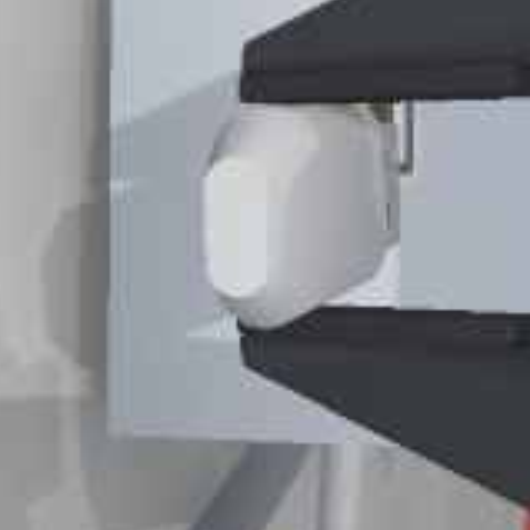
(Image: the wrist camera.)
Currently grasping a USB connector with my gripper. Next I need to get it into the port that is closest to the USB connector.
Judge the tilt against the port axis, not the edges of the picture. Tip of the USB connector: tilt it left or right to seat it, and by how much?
Left by 6°
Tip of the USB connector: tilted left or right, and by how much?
Right by 6°
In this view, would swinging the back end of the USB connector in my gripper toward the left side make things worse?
Yes
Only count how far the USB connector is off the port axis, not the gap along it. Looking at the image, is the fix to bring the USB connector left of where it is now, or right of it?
The fix is to bring it left.
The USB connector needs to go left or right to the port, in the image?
Left
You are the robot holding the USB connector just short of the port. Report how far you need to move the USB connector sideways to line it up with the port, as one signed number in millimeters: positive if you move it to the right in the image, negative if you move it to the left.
-2.1 mm
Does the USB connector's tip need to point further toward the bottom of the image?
Yes
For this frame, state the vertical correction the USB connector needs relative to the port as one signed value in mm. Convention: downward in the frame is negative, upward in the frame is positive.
+7.5 mm
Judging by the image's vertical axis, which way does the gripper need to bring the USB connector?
Up
